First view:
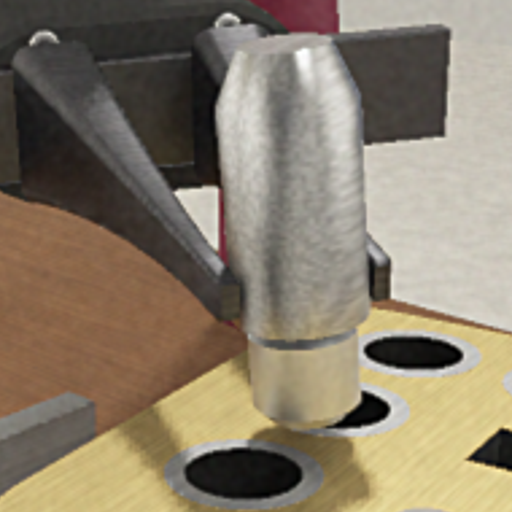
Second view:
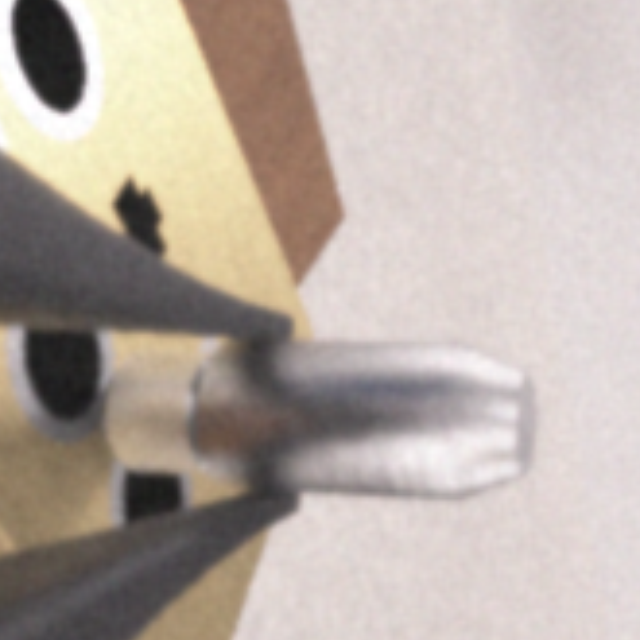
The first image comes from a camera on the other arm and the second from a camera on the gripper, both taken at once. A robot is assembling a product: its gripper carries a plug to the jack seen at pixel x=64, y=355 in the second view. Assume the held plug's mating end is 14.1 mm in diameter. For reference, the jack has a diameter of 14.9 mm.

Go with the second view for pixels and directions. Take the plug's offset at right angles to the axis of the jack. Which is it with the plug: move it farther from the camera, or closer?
Move it closer to the camera, 6.8 mm.

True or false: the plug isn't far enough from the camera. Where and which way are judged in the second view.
False

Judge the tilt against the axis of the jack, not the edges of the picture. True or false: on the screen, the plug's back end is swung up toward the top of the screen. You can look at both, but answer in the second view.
False

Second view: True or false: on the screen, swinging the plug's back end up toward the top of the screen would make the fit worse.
False

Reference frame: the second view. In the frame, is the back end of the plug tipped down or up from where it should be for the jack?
down

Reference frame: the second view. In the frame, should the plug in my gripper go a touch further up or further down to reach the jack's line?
up
